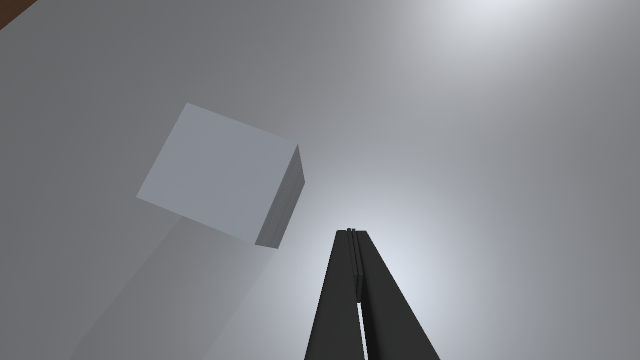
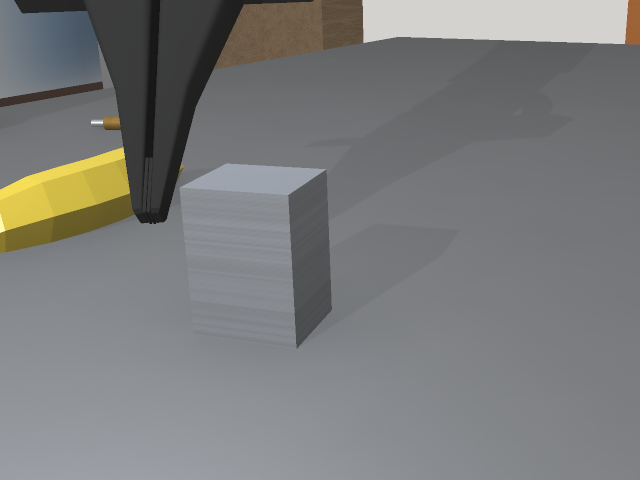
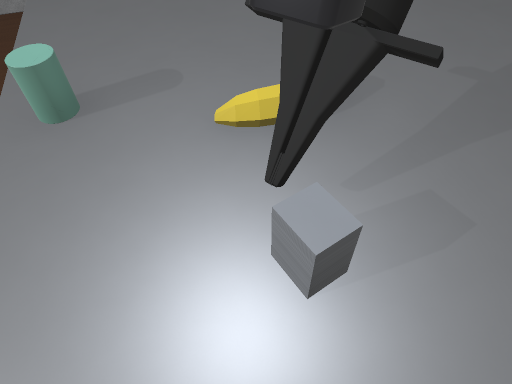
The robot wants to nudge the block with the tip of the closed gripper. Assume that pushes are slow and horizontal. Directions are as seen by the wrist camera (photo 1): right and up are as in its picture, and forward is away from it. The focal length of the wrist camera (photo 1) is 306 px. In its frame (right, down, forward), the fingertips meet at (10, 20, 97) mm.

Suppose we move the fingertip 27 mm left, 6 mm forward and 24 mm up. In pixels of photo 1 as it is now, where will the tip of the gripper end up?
(267, 167)

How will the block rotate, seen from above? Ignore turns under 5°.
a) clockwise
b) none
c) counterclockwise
c
